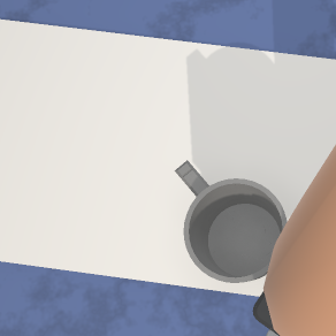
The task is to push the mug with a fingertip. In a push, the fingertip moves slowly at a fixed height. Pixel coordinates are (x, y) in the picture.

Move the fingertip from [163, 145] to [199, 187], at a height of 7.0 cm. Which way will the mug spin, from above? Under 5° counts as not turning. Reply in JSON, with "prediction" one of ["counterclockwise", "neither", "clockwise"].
{"prediction": "neither"}
